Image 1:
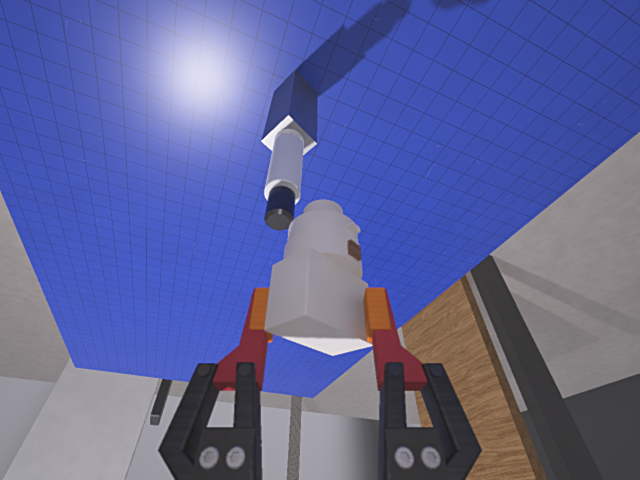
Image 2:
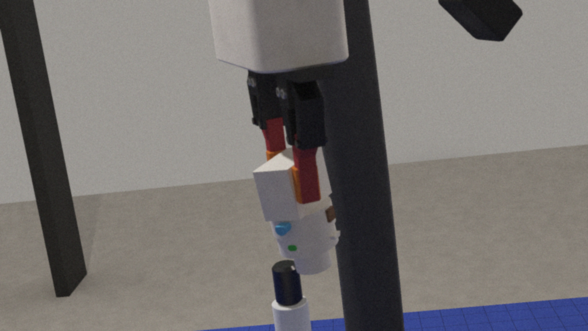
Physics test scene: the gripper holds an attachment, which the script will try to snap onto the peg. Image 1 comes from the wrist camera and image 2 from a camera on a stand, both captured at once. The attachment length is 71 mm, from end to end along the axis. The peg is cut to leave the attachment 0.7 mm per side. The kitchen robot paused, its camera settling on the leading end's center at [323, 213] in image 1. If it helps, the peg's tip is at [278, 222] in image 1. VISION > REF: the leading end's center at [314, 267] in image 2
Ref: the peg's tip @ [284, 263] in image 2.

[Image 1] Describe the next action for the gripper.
Swing the attachment's tail end 7° closer to the camera, pivoting on its leading end. Shift the attachment 25.5 mm left and 13.5 mm farther from the camera. Then push it straight on.
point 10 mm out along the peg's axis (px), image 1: [277, 234]
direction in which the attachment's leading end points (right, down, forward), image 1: [0.02, -0.80, 0.60]
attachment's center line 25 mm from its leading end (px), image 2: [305, 229]
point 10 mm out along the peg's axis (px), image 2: [282, 249]
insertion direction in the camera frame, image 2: [0.12, 0.96, 0.25]
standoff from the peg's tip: 4.2 mm
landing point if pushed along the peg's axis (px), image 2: [315, 273]
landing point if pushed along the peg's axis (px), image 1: [323, 208]
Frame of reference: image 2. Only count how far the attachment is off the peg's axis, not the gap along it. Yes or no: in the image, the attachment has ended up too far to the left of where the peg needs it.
No
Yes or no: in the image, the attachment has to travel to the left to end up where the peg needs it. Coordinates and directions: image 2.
Yes
